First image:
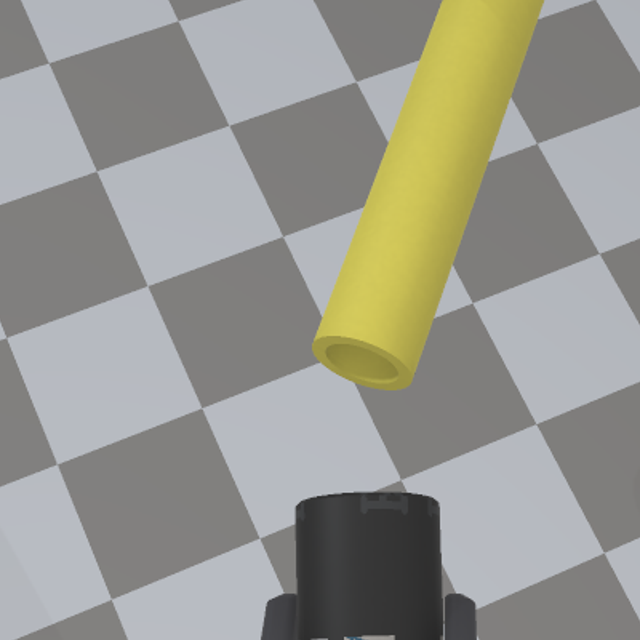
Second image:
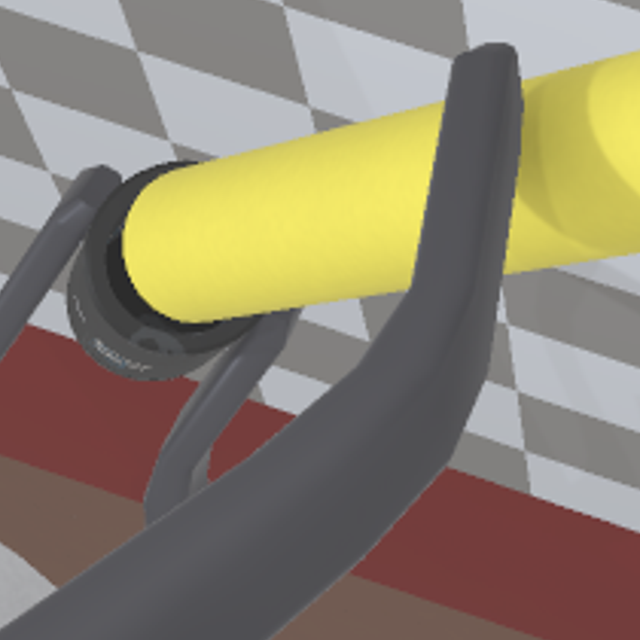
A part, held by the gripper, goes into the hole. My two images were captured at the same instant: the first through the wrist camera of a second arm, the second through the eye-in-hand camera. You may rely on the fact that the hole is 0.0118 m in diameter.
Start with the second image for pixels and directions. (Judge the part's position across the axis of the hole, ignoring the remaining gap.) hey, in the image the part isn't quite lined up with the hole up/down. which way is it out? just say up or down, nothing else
down
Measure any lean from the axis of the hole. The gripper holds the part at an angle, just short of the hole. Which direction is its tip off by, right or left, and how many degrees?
Left, 22 degrees
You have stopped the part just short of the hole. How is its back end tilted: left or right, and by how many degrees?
Right, 22°
